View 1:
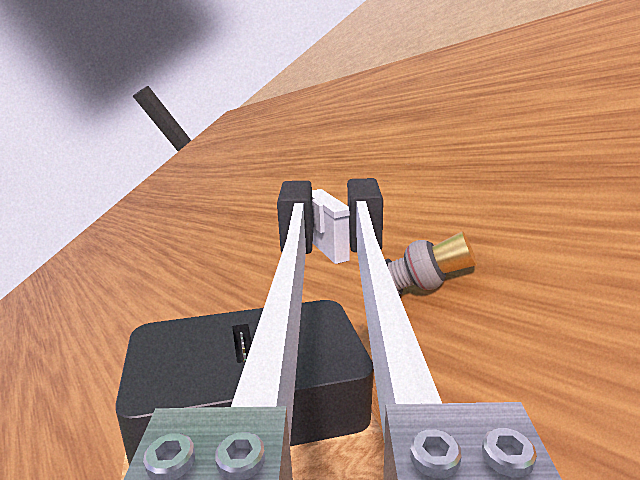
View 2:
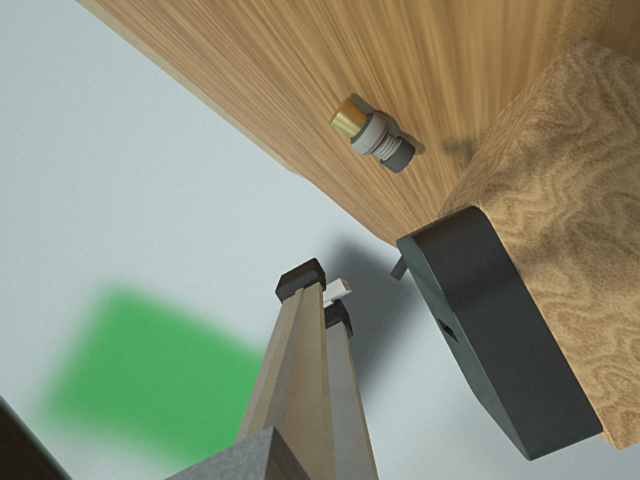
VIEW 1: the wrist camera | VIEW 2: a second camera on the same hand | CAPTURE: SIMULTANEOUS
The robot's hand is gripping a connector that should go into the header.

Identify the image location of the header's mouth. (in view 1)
[243, 342]
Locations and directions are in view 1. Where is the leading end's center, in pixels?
[328, 250]
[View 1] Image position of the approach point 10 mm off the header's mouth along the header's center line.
[240, 317]
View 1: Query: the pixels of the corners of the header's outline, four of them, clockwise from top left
[232, 325], [248, 323], [255, 360], [237, 363]
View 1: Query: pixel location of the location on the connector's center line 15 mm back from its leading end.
[327, 209]
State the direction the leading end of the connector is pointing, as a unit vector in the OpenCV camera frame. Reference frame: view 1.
[0.04, 0.91, 0.42]
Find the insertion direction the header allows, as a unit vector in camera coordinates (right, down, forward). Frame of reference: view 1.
[0.00, 0.91, 0.41]
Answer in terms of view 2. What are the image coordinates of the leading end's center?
[346, 284]
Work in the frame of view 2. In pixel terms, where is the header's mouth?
[447, 329]
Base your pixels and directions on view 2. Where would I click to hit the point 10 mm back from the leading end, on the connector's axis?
[325, 295]
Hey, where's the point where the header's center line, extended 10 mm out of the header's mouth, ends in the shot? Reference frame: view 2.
[423, 340]
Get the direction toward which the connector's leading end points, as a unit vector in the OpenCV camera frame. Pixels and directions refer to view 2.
[0.87, -0.48, -0.09]
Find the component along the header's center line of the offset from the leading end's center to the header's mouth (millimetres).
27.8 mm
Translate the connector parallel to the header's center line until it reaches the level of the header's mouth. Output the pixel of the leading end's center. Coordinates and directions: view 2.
[406, 255]
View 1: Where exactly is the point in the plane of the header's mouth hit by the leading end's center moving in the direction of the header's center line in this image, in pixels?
[328, 319]
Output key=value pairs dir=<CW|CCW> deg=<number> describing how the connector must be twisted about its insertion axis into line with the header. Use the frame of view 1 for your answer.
dir=CW deg=10
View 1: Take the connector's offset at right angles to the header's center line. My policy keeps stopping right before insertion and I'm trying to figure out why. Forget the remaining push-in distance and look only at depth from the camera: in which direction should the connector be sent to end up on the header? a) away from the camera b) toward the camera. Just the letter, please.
b
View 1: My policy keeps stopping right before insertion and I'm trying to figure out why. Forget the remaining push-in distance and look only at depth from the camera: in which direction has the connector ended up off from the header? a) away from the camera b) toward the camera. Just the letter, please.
a
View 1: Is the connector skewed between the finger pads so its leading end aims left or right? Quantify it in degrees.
0°
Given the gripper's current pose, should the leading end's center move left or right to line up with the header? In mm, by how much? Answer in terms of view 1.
Left, 30.2 mm
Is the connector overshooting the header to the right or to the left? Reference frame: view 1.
right
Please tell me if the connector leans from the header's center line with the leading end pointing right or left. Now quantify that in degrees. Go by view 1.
Right, 2°
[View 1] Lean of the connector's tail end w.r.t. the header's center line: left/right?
Left
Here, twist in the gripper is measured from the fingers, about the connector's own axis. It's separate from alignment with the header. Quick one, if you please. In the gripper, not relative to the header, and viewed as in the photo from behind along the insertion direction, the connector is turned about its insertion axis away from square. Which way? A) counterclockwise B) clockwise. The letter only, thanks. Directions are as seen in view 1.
A
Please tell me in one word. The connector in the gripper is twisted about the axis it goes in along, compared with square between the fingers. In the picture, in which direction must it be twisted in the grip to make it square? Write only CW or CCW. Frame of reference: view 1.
CW
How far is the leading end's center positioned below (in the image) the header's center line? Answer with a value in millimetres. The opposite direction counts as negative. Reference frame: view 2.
-32.2
